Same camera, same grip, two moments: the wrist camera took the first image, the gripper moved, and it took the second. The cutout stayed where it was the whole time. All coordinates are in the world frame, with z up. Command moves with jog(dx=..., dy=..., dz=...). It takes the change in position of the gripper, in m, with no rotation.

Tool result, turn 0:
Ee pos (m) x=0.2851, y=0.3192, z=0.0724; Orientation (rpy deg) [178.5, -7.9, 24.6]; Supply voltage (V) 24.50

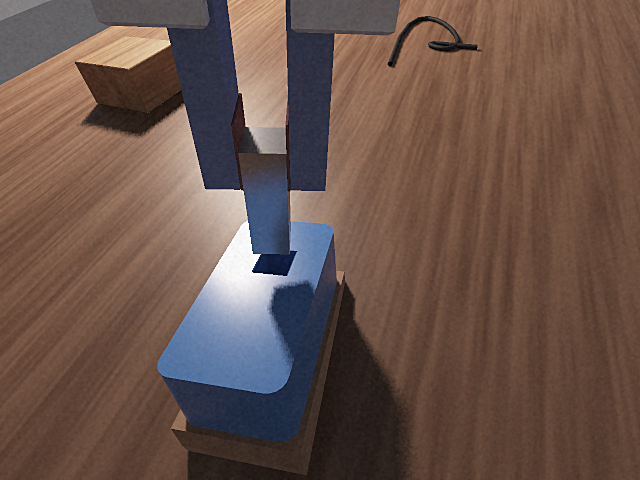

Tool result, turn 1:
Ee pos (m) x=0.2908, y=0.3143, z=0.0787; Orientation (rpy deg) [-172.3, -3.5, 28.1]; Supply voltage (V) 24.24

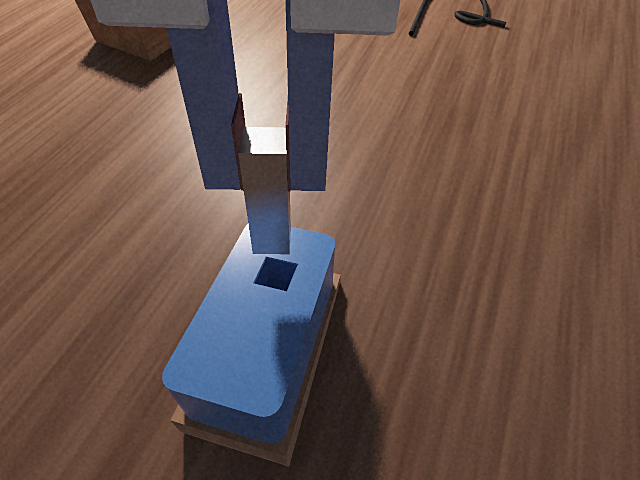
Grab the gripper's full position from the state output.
x=0.2908, y=0.3143, z=0.0787

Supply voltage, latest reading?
24.24 V
